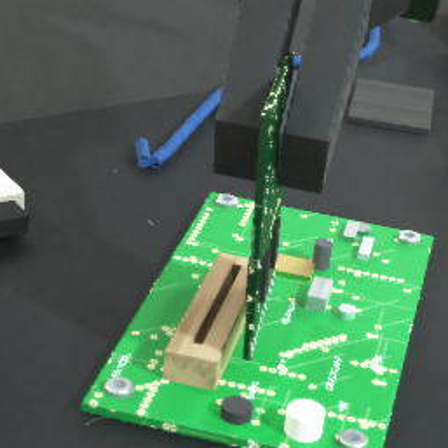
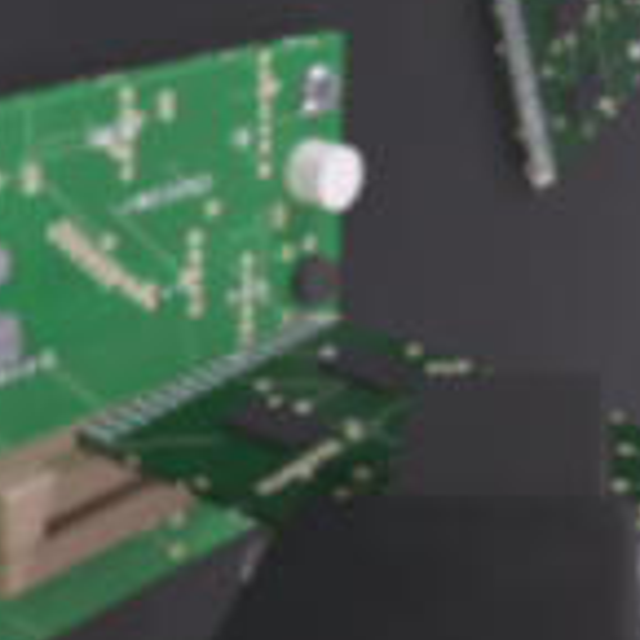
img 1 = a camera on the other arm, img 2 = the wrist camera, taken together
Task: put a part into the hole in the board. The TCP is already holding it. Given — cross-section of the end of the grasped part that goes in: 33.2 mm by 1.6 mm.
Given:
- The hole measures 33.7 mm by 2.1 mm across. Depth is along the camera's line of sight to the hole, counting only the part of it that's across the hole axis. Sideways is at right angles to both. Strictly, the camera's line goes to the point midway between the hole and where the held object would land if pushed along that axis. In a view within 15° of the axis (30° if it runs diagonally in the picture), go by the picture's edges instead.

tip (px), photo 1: (259, 317)
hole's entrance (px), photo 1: (218, 302)
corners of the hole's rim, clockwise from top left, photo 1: (232, 263), (242, 265), (202, 344), (191, 342)
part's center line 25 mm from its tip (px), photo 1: (268, 206)
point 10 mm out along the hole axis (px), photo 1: (223, 259)
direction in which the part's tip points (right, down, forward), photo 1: [-0.06, 0.89, 0.46]
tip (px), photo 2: (201, 371)
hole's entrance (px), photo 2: (177, 466)
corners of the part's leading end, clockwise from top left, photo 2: (72, 430), (311, 309), (311, 322), (73, 445)
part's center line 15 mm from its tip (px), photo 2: (317, 416)
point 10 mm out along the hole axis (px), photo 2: (253, 494)
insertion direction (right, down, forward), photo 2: [-0.87, -0.19, 0.45]
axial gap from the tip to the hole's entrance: 0.3 mm
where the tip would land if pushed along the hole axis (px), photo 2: (199, 371)
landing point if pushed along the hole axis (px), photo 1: (259, 319)
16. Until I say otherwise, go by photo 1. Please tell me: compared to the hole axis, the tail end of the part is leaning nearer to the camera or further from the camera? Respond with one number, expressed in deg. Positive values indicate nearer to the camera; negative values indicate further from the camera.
-0.7
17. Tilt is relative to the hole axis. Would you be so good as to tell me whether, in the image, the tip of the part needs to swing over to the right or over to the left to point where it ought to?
It needs to swing 2.4° over to the left.
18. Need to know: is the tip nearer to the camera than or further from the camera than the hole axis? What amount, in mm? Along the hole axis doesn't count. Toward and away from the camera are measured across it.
nearer, 4.7 mm
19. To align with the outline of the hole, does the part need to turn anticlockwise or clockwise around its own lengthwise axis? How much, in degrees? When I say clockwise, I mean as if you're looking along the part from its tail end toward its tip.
clockwise, 4.0°
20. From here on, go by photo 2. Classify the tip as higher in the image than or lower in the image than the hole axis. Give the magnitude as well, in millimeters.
higher, 9.6 mm
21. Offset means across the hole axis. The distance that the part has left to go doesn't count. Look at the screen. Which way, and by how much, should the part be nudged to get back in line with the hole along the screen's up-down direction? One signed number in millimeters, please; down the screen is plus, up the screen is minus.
+9.6 mm
